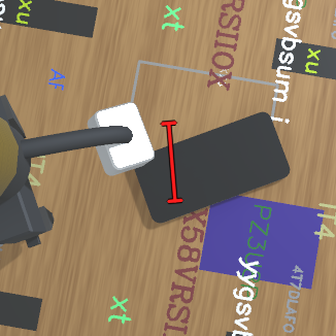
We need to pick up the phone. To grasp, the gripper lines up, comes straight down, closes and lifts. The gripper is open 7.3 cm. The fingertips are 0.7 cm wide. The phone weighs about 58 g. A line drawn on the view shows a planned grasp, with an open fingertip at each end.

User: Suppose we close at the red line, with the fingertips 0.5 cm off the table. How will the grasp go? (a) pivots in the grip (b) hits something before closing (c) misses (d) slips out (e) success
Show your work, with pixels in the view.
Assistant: Open fingertips: (168, 123) and (175, 200)
Way in: a finger hits the phone at (178, 200).
Answer: b
